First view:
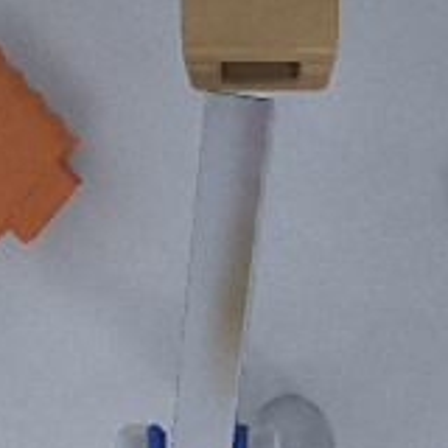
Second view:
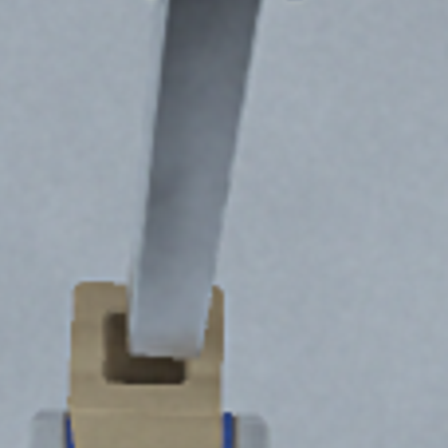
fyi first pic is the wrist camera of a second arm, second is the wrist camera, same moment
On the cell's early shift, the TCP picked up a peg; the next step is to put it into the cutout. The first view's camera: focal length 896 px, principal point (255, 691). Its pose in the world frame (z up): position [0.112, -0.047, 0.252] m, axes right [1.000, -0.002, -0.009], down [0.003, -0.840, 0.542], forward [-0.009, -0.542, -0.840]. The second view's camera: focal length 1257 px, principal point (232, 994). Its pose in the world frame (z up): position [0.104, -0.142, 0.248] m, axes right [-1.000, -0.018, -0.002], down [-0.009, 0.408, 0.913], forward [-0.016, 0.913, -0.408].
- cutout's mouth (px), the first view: (259, 73)
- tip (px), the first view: (243, 102)
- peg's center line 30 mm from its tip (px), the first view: (213, 367)
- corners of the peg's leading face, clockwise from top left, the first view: (205, 89), (275, 99), (277, 115), (212, 105)
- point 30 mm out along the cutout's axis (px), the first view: (259, 345)
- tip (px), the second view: (162, 326)
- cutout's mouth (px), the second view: (146, 345)
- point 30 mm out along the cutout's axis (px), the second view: (130, 99)
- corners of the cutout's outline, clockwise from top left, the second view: (106, 309), (188, 311), (186, 382), (103, 380)
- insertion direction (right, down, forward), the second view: [-0.02, 0.23, 0.97]
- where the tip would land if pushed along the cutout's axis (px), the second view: (163, 346)
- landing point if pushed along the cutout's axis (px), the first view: (242, 73)

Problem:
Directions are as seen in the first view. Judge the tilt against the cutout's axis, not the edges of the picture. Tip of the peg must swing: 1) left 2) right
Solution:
1

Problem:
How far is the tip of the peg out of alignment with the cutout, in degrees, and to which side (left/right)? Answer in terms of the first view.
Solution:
8 degrees, right
